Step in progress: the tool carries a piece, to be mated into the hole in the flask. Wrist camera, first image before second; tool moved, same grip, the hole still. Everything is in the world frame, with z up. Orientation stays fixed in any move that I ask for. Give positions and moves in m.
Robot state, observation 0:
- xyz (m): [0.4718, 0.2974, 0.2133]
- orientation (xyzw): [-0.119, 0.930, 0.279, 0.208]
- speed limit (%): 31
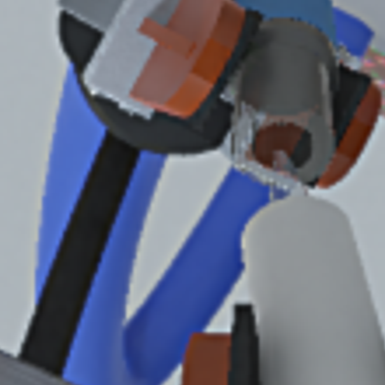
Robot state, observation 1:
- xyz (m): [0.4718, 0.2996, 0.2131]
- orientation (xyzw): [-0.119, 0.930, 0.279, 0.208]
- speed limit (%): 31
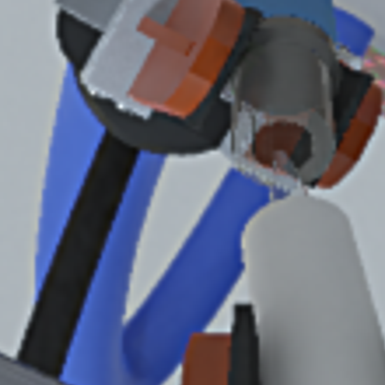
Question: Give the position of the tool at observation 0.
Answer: [0.4718, 0.2974, 0.2133]

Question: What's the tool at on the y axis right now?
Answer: 0.2996 m

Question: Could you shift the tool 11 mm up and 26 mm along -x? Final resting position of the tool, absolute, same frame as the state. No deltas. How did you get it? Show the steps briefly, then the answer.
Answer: Now at [0.4718, 0.2996, 0.2131]
Move by [-0.0260, 0.0000, 0.0110]
x: 0.4718 - 0.0260 = 0.4458
y: 0.2996 + 0.0000 = 0.2996
z: 0.2131 + 0.0110 = 0.2241
So: [0.4458, 0.2996, 0.2241]
